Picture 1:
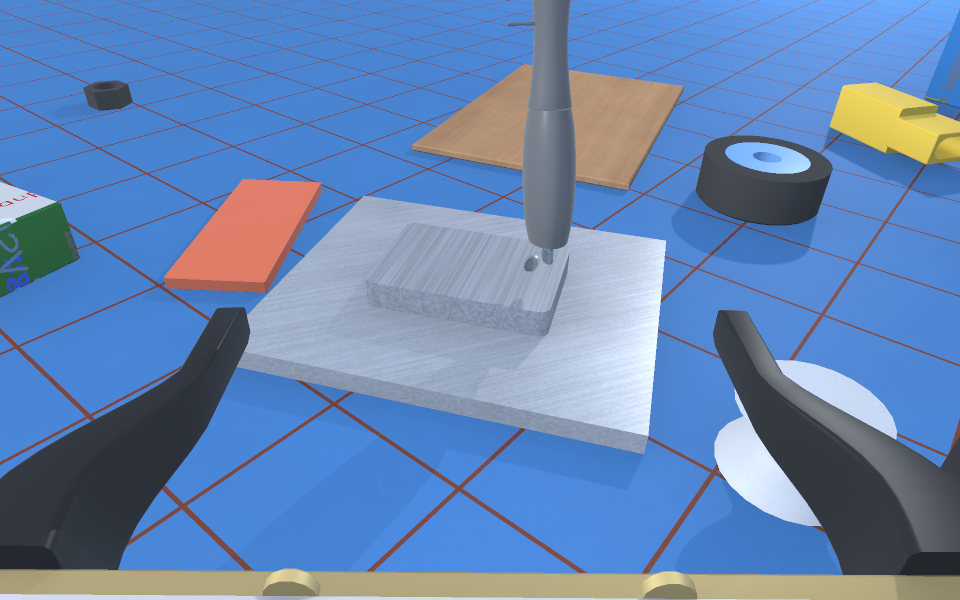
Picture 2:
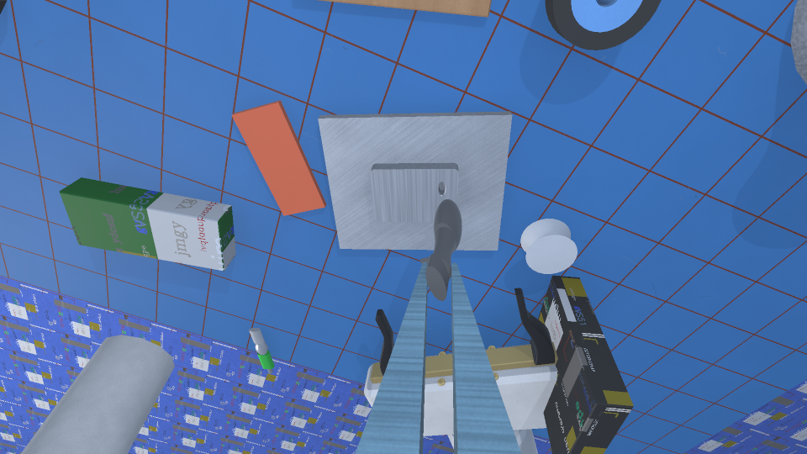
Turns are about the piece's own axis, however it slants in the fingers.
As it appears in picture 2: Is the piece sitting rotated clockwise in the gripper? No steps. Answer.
No

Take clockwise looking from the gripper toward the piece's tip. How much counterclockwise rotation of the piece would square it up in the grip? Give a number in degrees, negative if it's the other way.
-19

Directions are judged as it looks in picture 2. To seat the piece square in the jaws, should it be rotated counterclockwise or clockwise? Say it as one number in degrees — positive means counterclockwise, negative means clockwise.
-19

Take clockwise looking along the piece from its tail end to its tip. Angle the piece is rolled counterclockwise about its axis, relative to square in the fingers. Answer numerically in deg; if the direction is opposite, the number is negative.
+19
